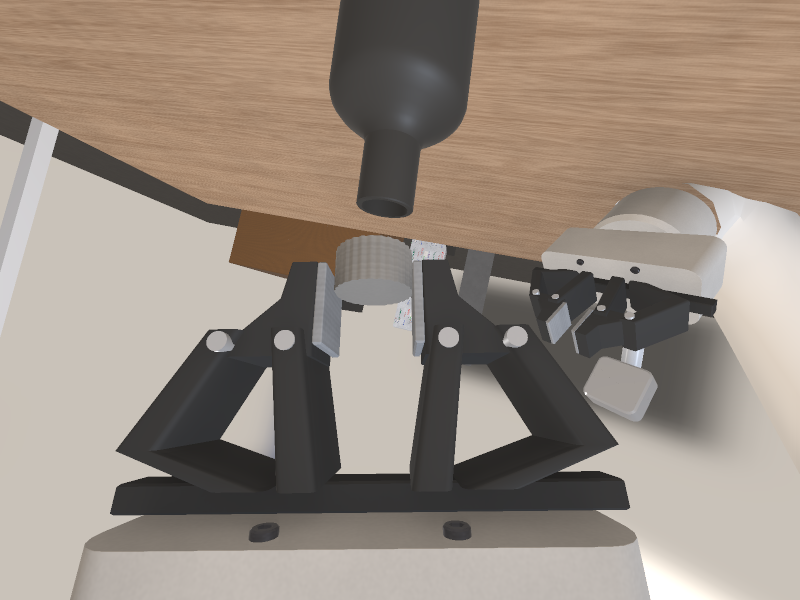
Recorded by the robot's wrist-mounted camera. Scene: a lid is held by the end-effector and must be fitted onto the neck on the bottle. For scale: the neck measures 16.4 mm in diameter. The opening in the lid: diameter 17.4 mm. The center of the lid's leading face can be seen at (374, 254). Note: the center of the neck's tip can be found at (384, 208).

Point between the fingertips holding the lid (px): (373, 277)
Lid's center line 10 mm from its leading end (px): (373, 285)
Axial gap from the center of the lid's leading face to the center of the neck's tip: 12.8 mm
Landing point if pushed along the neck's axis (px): (379, 212)
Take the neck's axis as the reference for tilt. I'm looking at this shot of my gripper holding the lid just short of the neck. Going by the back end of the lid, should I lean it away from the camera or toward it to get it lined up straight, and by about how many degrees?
Away from the camera, 16.9°
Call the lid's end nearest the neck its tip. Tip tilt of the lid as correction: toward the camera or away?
As correction, the tip should be tilted 16.9° toward the camera.
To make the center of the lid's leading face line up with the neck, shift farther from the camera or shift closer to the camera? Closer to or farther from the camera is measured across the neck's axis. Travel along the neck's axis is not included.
Closer
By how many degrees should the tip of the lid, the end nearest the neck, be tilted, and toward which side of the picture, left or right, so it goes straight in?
6.0° to the right
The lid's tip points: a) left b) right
a
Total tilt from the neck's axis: 17.9°
